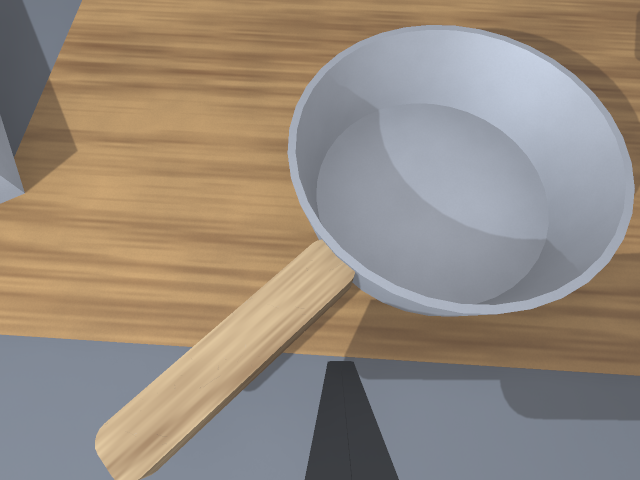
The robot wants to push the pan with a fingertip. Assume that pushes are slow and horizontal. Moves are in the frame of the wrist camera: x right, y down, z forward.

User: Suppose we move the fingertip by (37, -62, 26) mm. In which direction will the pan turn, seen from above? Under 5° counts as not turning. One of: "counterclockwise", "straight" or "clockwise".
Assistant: straight

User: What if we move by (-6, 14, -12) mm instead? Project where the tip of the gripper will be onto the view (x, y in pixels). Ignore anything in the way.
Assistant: (326, 408)
